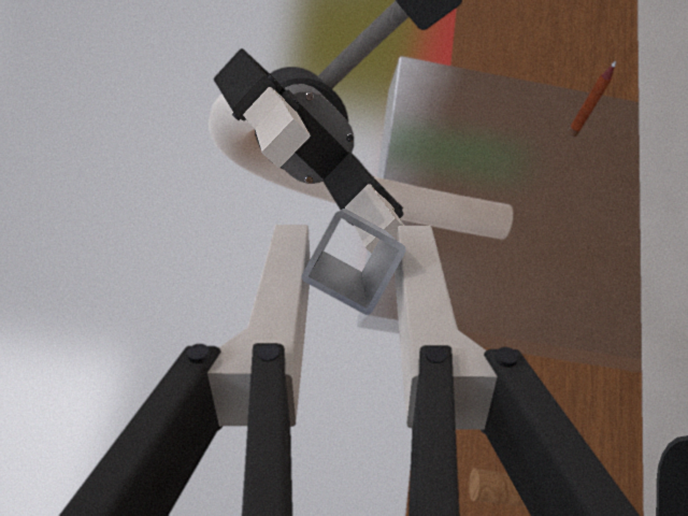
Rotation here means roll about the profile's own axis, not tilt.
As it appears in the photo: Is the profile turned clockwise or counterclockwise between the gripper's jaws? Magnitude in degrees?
28° clockwise
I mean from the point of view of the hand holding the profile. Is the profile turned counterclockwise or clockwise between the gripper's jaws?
clockwise
